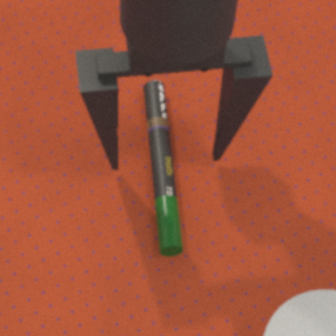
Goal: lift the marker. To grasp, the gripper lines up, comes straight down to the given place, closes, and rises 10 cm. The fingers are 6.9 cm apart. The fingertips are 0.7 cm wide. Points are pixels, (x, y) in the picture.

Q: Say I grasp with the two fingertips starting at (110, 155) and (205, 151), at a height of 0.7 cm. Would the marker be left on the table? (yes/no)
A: no
